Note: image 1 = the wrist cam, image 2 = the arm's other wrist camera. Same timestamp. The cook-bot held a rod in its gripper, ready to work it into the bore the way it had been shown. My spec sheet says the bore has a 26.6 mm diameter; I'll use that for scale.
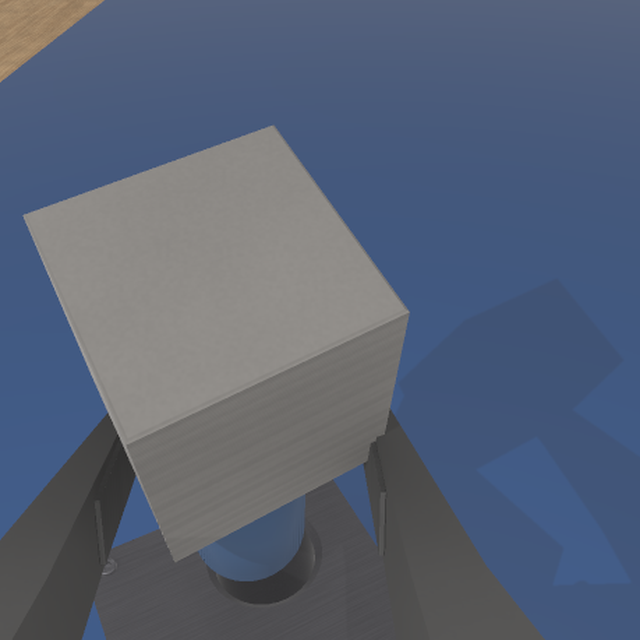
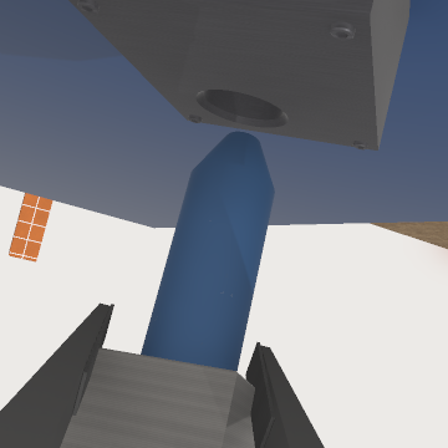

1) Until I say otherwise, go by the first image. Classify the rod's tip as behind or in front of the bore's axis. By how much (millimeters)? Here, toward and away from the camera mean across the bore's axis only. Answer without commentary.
In front, 4.7 mm

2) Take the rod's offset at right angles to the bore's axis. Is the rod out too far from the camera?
No

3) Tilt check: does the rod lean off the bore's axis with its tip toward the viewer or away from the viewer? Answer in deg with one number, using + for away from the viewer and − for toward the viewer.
17
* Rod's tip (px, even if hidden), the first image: (252, 545)
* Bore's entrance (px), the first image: (264, 554)
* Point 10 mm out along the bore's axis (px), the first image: (262, 531)
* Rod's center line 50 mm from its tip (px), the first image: (240, 466)
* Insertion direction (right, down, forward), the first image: [0.00, 0.79, 0.61]
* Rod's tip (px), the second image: (243, 142)
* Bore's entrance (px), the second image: (241, 109)
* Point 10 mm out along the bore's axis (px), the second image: (234, 139)
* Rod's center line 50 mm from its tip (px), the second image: (206, 292)
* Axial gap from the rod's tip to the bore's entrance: 11.3 mm
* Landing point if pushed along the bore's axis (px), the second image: (251, 107)
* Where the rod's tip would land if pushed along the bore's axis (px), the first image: (255, 571)
